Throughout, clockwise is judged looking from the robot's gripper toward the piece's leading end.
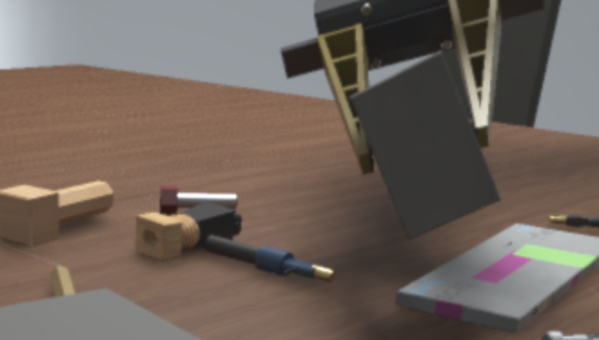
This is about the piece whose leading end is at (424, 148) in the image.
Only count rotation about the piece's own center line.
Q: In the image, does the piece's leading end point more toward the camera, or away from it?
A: toward
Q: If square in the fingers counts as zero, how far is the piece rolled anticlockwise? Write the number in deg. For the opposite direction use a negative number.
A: -13
